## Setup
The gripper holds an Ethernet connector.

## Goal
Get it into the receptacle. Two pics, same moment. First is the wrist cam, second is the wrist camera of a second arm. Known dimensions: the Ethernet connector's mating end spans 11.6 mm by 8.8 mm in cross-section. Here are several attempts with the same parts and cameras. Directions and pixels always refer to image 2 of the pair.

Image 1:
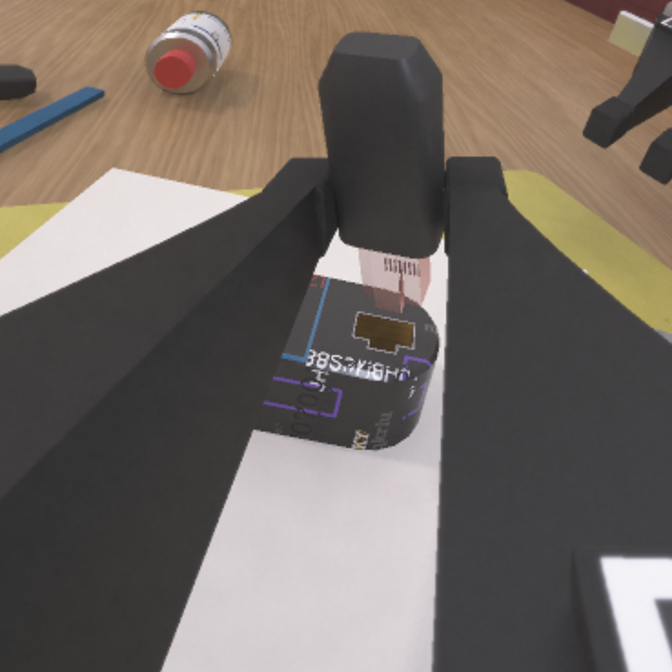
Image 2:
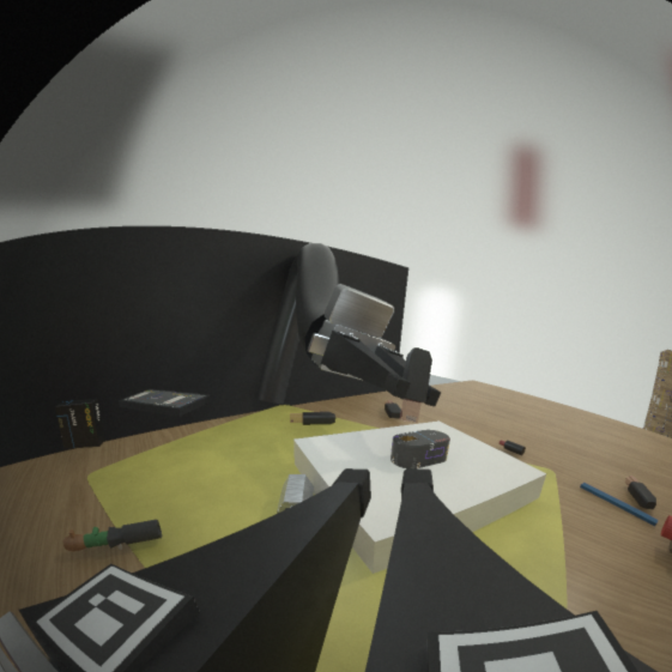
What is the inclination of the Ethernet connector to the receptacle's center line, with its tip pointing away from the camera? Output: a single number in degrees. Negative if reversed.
-20
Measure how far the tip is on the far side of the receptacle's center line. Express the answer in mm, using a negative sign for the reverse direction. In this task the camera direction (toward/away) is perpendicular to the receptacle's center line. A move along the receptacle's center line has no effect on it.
2
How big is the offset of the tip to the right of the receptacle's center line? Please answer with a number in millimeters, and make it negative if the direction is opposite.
-2
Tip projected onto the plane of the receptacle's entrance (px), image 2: [406, 437]

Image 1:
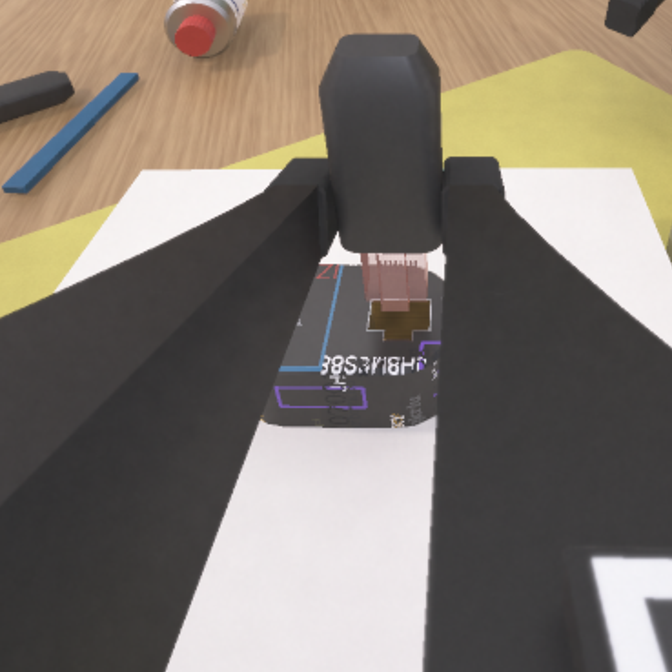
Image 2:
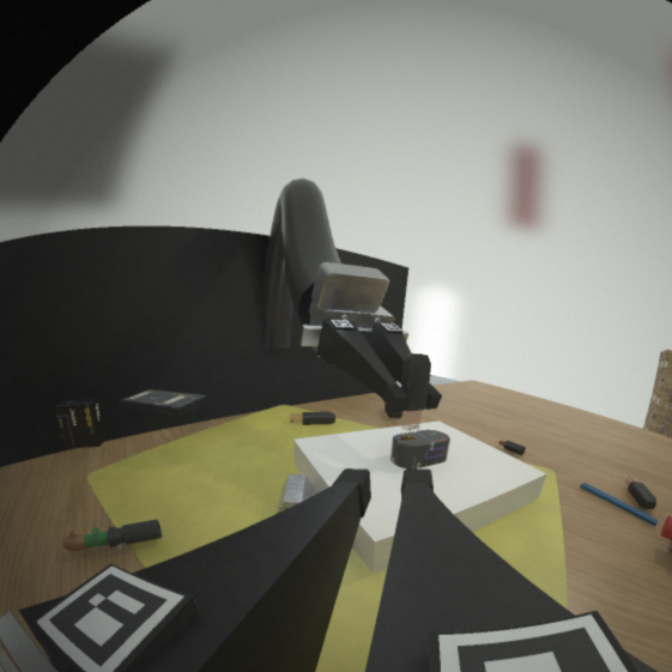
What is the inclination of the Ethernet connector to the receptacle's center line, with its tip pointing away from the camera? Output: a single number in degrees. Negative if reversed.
0
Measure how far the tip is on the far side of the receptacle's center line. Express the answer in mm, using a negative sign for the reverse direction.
0
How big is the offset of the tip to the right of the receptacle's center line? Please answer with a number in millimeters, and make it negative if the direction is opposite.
0
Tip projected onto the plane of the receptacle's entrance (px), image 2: [409, 438]
